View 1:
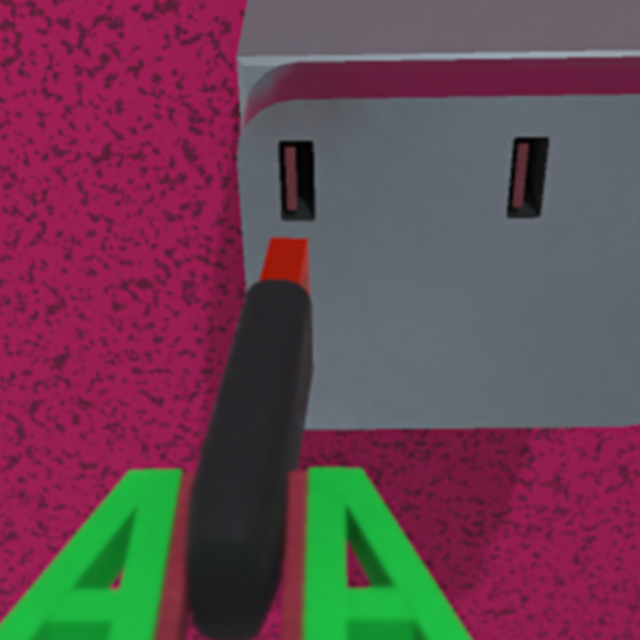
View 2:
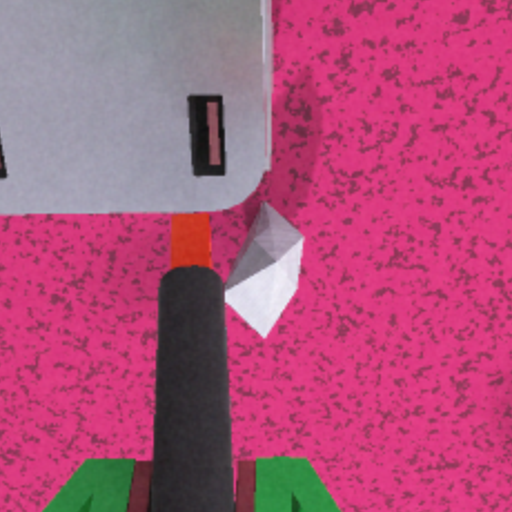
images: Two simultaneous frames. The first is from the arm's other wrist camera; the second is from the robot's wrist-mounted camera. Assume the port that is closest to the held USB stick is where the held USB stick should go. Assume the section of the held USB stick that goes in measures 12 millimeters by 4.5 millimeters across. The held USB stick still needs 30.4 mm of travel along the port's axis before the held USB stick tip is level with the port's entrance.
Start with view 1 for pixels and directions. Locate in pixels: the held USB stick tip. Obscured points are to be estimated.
(290, 283)

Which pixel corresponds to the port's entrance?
(297, 181)

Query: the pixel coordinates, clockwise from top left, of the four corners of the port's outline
(277, 140), (313, 140), (315, 221), (281, 221)

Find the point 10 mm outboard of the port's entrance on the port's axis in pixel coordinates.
(295, 215)

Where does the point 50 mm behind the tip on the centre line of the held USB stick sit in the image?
(229, 570)

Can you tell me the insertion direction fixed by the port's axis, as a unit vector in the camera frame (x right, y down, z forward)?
[0.01, -0.62, 0.79]

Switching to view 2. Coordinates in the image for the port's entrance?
(207, 136)

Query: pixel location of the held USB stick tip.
(193, 254)

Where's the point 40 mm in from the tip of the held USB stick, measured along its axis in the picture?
(195, 494)

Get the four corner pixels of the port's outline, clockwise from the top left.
(187, 94), (222, 94), (226, 176), (192, 176)

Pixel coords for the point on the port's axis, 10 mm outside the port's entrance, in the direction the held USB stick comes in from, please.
(203, 166)

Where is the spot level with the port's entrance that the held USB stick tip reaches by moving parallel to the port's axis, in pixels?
(207, 148)

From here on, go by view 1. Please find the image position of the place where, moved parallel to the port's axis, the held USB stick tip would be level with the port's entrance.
(297, 169)

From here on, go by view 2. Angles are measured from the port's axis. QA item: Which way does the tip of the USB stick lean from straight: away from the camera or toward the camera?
The tip leans 3° toward the camera.

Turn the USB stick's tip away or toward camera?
away

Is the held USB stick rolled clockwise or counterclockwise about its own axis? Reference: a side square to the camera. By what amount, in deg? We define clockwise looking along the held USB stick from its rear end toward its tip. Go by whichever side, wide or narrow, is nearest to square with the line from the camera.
Counterclockwise, 3°

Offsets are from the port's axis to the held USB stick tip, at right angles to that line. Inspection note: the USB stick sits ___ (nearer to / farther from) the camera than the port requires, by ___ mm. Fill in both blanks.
Farther from, 2 mm

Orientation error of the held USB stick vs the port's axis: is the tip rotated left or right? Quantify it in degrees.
Left, 4°

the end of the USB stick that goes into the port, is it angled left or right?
left

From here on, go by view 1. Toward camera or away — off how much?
2 mm toward the camera.
